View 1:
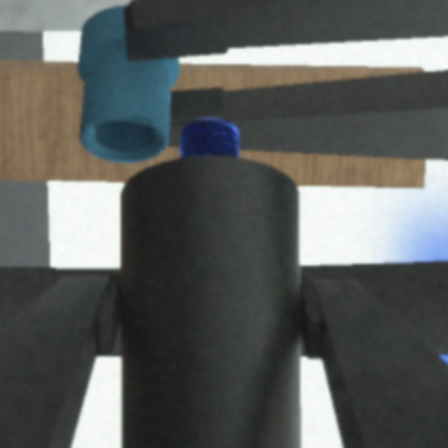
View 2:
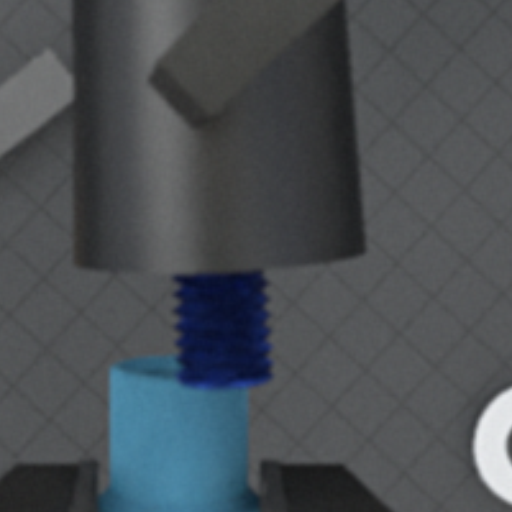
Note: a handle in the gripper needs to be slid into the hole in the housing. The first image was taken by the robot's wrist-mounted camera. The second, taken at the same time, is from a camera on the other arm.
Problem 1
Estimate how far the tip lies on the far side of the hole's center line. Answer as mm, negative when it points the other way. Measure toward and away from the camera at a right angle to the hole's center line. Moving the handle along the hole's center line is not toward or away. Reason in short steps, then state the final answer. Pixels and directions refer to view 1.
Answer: View 1: tip at [209, 132], hole at [124, 141]
View 2: tip at [225, 380], hole at [179, 365]
Let g be the gap along the axis, d the offset away from view 1's camera, and s the offset to the right in view 1
s ≈ 14.3 mm
In view 1 it looks -2.4 mm out along the axis: 0.85 g + 0.53 d - 0.03 s = -2.4
In view 2 it looks 4.5 mm across the axis (right is positive): -1.0 d - 0.05 s = 4.5
Solving: g = 0.9 mm, d = -5.2 mm
Answer: -5.2
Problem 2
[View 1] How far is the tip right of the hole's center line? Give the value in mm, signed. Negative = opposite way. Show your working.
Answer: Tip at [209, 132], hole at [124, 141]
Gap along the axis ≈ 1.0 mm
Pushed straight in, it lands at [209, 127]
Its miss has a component of 85.0 px right
Scale that way ≈ 5.93 px/mm
Offset = 85.0 / 5.93 = 14.3 mm
Answer: 14.3
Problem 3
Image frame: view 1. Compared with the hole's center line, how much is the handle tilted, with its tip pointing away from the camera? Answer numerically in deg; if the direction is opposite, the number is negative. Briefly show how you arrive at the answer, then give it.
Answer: Tip at [209, 132]
50 mm back along its center line: [211, 442]
If it were straight, that would be at [208, 438]
The difference has a component of 4.7 px away from the camera
At about 2.07 px/mm, that's 4.7 / 2.07 = 2.3 mm
Its rear end leans asin(2.3 / 50) = 3° that way, so its tip points toward the camera
Answer: -3
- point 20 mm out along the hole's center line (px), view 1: [117, 247]
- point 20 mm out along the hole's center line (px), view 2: [179, 183]
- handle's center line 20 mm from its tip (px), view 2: [216, 178]
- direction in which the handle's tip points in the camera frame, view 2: [0.05, 1.00, 0.08]
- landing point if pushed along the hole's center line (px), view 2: [225, 390]
